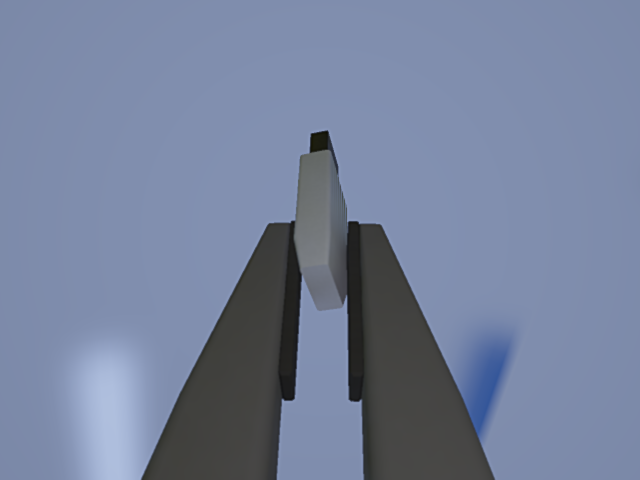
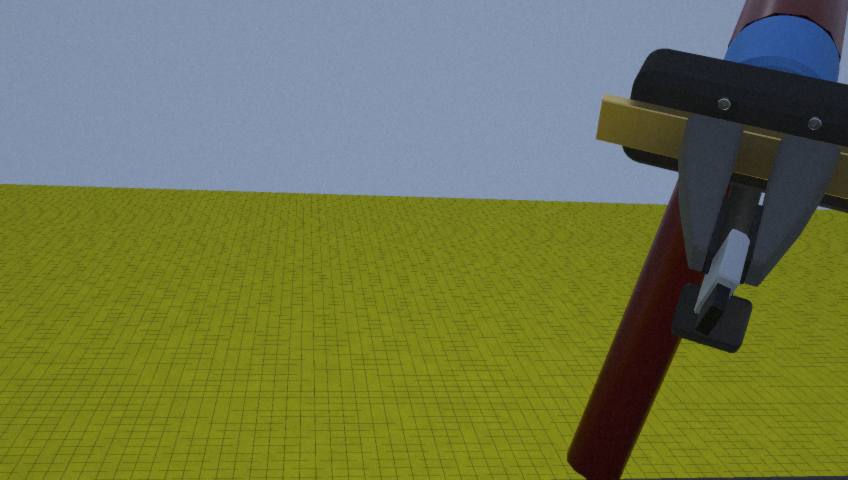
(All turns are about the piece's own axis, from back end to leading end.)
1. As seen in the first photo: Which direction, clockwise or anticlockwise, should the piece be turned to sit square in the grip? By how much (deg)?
13° clockwise
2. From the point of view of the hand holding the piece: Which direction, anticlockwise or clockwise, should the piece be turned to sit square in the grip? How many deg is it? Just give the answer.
13° clockwise
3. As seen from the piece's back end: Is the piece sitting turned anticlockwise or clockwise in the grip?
Anticlockwise
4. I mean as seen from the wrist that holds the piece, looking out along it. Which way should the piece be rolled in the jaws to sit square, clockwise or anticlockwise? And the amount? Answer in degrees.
13° clockwise
